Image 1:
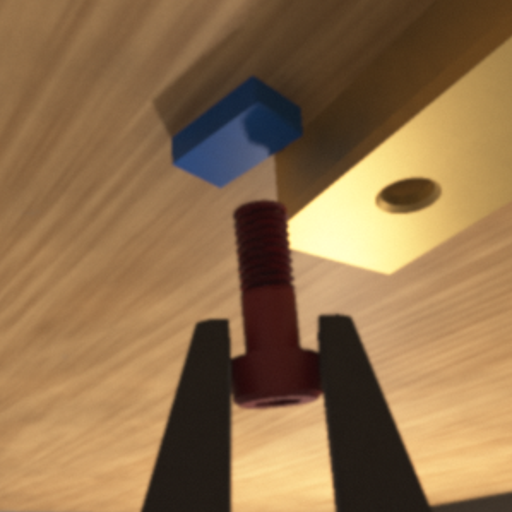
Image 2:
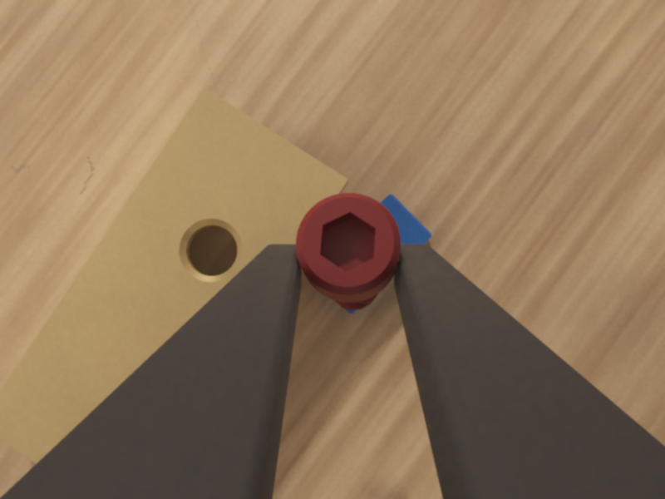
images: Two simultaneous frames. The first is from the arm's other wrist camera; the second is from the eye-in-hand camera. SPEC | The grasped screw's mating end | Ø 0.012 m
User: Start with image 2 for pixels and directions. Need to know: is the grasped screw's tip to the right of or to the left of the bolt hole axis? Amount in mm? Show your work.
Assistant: Leading end at (354, 284), bolt hole at (210, 250)
Gap along the axis ≈ 6.8 mm
Pushed straight in, it lands at (353, 285)
Its miss has a component of 143.3 px right
Scale that way ≈ 4.2 px/mm
Offset = 143.3 / 4.2 = 34.1 mm
Answer: Right, 34.1 mm

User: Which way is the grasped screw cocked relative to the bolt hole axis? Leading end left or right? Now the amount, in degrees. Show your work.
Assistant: Leading end at (354, 284)
30 mm back along its center line: (349, 255)
If it were straight, that would be at (354, 277)
The difference has a component of 4.9 px left
At about 5.29 px/mm, that's 4.9 / 5.29 = 0.9 mm
Its rear end leans asin(0.9 / 30) = 2° that way, so its leading end points right
Answer: Right, 2°

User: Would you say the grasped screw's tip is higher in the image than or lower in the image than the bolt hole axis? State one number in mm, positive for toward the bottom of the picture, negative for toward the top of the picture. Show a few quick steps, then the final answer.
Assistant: Leading end at (354, 284), bolt hole at (210, 250)
Gap along the axis ≈ 6.8 mm
Pushed straight in, it lands at (353, 285)
Its miss has a component of 36.1 px toward the bottom of the picture
Scale that way ≈ 4.2 px/mm
Offset = 36.1 / 4.2 = 8.6 mm
Answer: 8.6

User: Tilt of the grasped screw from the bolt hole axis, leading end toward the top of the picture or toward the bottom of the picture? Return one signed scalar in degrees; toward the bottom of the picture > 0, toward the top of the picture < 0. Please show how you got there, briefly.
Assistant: Leading end at (354, 284)
30 mm back along its center line: (349, 255)
If it were straight, that would be at (354, 277)
The difference has a component of 22.2 px toward the top of the picture
At about 5.28 px/mm, that's 22.2 / 5.28 = 4.2 mm
Its rear end leans asin(4.2 / 30) = 8° that way, so its leading end points toward the bottom of the picture
Answer: 8
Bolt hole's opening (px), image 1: (408, 196)
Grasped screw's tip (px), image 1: (260, 210)
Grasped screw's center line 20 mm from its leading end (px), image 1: (268, 301)
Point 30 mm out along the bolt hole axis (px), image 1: (424, 318)
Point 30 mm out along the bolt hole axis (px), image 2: (183, 236)
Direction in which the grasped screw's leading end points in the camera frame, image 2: [0.05, 0.22, 0.97]
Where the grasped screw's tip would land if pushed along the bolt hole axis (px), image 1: (258, 182)
